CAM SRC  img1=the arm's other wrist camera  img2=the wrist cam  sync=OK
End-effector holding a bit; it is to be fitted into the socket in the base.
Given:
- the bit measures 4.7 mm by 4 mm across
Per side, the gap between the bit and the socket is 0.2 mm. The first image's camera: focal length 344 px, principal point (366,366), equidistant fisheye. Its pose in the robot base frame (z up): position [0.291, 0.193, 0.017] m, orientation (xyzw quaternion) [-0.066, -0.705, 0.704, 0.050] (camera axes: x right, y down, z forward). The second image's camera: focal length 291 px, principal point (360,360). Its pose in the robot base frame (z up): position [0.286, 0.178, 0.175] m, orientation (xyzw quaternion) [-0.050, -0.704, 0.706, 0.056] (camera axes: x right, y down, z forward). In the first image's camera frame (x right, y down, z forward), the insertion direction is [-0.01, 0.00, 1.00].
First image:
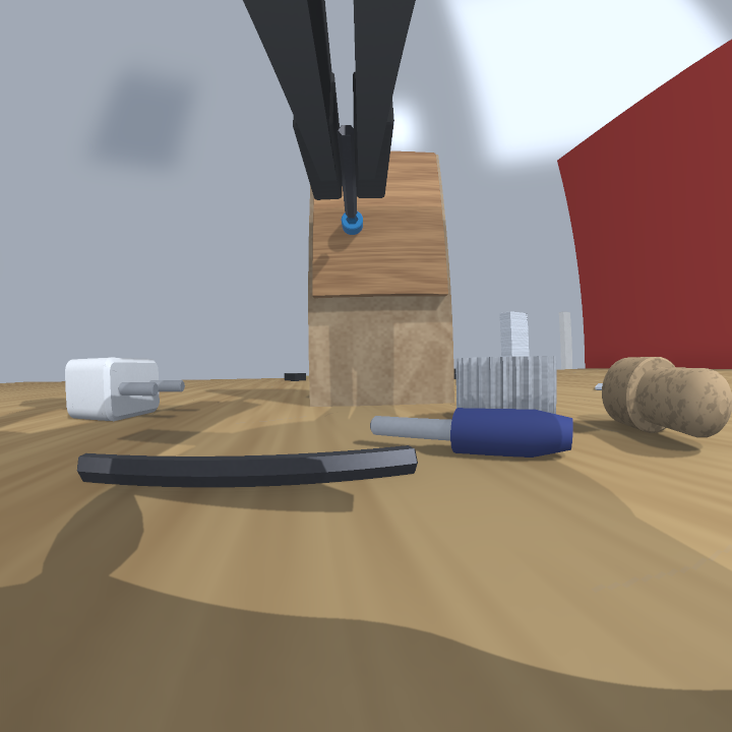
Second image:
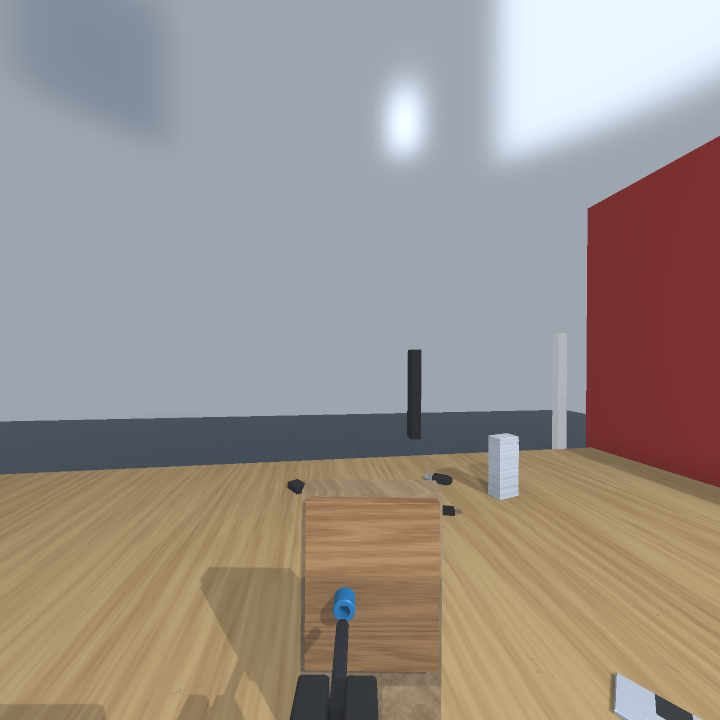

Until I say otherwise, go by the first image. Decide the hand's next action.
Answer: It's lined up and straight, so push it straight in.
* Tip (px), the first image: (351,213)
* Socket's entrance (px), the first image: (352,219)
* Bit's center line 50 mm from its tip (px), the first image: (346,136)
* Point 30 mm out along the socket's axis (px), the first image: (349,182)
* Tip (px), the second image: (342,623)
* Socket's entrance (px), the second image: (344,611)
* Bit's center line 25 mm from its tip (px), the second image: (337,701)
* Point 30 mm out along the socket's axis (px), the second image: (337,700)
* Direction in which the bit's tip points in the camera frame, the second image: [0.00, 0.00, 1.00]
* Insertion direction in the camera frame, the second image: [0.01, 0.00, 1.00]
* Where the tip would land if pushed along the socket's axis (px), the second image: (343,611)
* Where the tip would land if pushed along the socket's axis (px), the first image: (351,219)
